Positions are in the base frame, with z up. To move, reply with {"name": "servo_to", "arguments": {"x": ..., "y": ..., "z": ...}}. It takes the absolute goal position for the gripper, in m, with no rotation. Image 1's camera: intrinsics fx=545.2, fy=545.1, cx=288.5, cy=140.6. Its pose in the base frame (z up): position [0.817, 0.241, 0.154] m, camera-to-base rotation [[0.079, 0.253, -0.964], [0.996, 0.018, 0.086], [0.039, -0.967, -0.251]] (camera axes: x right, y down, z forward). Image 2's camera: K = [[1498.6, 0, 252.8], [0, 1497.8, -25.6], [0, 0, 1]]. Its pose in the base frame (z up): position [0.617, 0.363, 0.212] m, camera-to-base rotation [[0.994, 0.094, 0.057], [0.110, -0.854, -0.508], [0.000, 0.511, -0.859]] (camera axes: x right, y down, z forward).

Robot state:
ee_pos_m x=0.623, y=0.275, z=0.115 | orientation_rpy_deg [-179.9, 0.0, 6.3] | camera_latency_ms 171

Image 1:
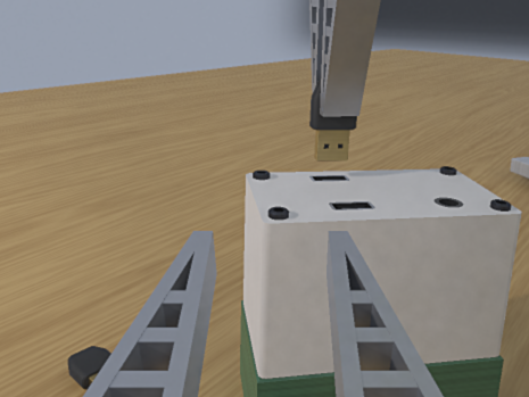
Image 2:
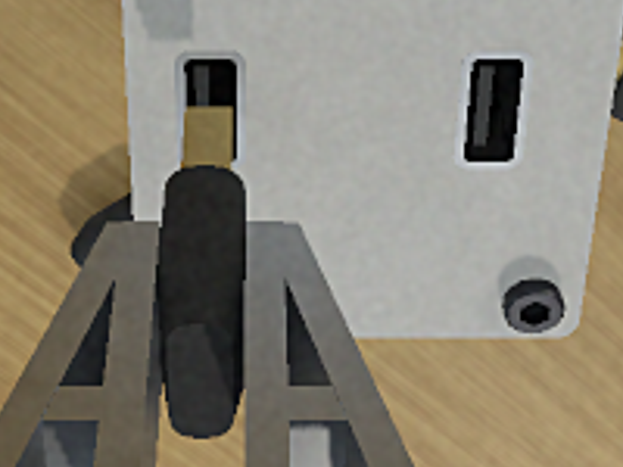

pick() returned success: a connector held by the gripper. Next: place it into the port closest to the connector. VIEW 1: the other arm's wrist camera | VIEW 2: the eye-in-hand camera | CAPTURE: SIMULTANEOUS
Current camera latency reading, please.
171 ms
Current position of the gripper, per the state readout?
x=0.623, y=0.275, z=0.115
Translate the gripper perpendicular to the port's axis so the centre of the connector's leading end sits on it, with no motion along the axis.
{"name": "servo_to", "arguments": {"x": 0.623, "y": 0.275, "z": 0.115}}
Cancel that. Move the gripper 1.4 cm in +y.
{"name": "servo_to", "arguments": {"x": 0.623, "y": 0.289, "z": 0.115}}
